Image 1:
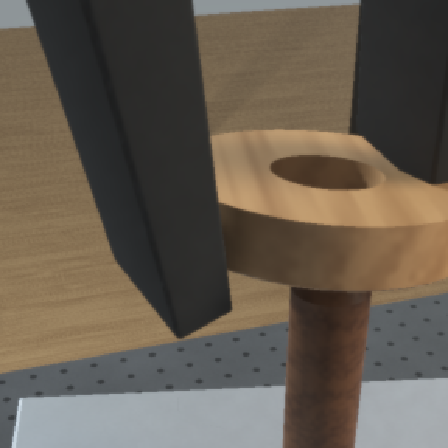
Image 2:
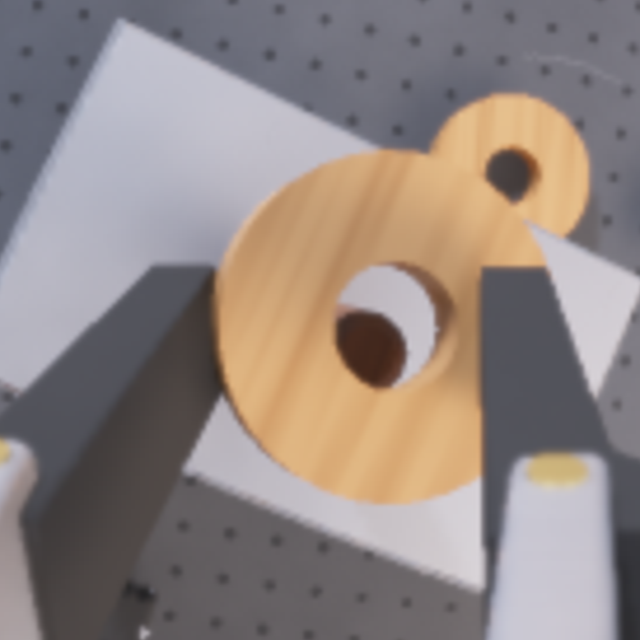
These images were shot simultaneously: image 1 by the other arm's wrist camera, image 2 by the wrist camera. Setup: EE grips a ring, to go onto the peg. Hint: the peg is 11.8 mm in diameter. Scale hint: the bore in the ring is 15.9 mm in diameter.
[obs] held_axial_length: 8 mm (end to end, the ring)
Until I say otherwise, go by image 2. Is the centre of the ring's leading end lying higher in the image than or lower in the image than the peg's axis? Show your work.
Leading end at [376, 327], peg at [367, 355]
Gap along the axis ≈ 5.0 mm
Pushed straight on, it lands at [369, 325]
Its miss has a component of 30.0 px toward the top of the picture
Scale that way ≈ 7.56 px/mm
Offset = 30.0 / 7.56 = 4.0 mm
So: higher

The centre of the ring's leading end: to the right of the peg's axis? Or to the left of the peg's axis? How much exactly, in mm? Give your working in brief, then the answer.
Leading end at [376, 327], peg at [367, 355]
Gap along the axis ≈ 5.0 mm
Pushed straight on, it lands at [369, 325]
Its miss has a component of 2.1 px to the right
Scale that way ≈ 7.47 px/mm
Offset = 2.1 / 7.47 = 0.3 mm
So: right, 0.3 mm

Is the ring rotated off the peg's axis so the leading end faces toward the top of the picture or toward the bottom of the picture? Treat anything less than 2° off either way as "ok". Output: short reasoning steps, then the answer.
Leading end at [376, 327]
10 mm back along its center line: [400, 327]
If it were straight, that would be at [392, 332]
The difference has a component of 4.5 px toward the top of the picture
At about 8.35 px/mm, that's 4.5 / 8.35 = 0.5 mm
Its tail end leans asin(0.5 / 10) = 3° that way, so its leading end points toward the bottom of the picture
So: down

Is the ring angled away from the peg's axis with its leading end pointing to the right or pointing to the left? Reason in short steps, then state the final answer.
Leading end at [376, 327]
10 mm back along its center line: [400, 327]
If it were straight, that would be at [392, 332]
The difference has a component of 7.8 px to the right
At about 8.21 px/mm, that's 7.8 / 8.21 = 1.0 mm
Its tail end leans asin(1.0 / 10) = 6° that way, so its leading end points to the left
So: left
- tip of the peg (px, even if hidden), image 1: [332, 274]
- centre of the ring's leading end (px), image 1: [320, 230]
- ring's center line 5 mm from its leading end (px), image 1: [324, 196]
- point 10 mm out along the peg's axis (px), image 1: [337, 208]
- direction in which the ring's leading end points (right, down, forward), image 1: [-0.08, 0.85, 0.52]
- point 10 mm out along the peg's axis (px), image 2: [382, 361]
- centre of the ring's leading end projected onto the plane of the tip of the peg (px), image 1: [318, 262]

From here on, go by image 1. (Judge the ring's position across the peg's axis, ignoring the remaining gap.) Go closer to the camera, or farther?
Closer.

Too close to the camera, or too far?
Too far.

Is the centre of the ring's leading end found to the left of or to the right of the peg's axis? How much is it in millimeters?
left, 2.1 mm
